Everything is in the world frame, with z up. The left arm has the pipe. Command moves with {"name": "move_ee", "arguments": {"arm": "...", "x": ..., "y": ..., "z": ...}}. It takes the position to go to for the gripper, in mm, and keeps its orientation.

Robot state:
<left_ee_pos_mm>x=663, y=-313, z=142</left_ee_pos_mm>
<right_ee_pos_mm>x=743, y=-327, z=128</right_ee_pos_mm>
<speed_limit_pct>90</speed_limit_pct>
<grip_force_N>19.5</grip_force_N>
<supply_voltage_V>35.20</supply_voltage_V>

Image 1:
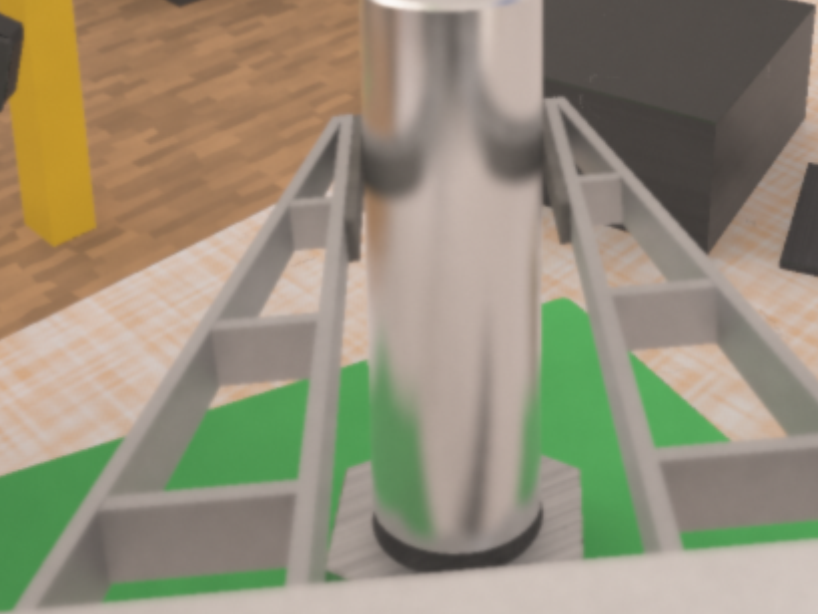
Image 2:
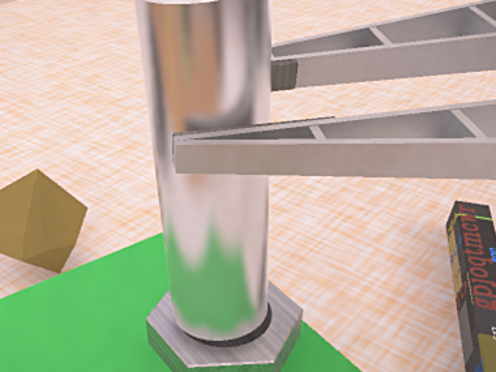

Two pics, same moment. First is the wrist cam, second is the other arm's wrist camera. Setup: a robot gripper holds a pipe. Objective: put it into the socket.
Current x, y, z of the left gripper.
x=663, y=-313, z=142
